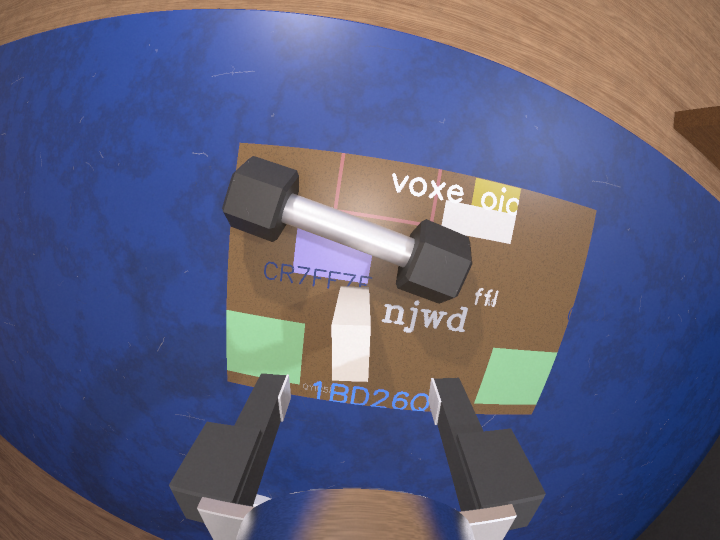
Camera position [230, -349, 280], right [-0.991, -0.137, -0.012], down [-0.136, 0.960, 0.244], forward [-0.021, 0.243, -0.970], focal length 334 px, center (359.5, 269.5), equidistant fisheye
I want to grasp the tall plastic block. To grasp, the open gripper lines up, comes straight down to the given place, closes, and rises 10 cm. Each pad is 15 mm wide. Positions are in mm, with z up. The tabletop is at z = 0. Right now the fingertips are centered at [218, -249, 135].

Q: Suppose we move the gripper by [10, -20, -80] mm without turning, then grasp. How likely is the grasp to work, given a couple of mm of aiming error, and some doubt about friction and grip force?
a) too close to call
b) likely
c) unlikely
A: a

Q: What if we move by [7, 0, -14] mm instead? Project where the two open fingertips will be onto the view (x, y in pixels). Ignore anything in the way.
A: [283, 370] and [413, 374]

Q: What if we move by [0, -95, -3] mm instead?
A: [307, 200] and [468, 205]

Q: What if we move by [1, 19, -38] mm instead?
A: [298, 377] and [411, 380]

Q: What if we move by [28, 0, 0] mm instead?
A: [240, 376] and [377, 384]

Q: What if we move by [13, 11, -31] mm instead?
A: [278, 369] and [396, 373]

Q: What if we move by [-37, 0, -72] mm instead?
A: [361, 337] and [460, 337]

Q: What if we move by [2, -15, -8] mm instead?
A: [290, 354] and [429, 357]

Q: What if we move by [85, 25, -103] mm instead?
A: [218, 325] and [299, 330]
